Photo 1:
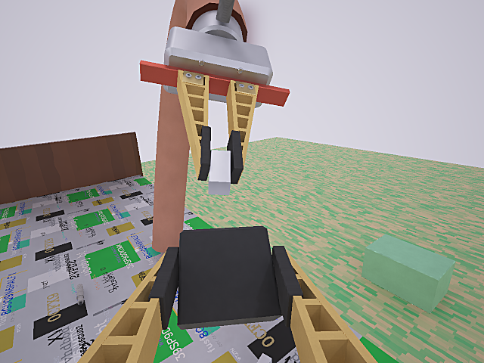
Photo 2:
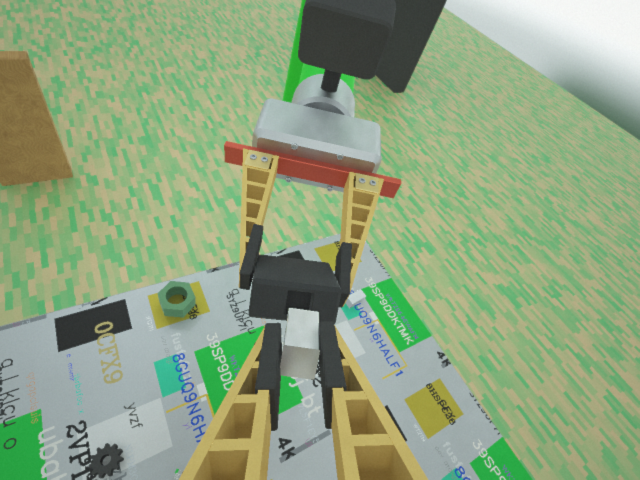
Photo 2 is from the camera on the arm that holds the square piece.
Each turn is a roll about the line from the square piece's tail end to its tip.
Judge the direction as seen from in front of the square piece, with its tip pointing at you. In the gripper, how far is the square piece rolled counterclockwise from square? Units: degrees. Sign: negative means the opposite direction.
9

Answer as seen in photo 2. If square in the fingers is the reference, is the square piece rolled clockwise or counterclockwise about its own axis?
clockwise

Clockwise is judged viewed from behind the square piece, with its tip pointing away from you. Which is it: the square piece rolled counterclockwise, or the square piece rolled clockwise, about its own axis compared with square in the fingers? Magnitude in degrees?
clockwise, 9°

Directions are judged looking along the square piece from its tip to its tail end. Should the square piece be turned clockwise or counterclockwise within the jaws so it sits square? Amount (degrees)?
clockwise, 9°

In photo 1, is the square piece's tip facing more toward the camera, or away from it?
toward
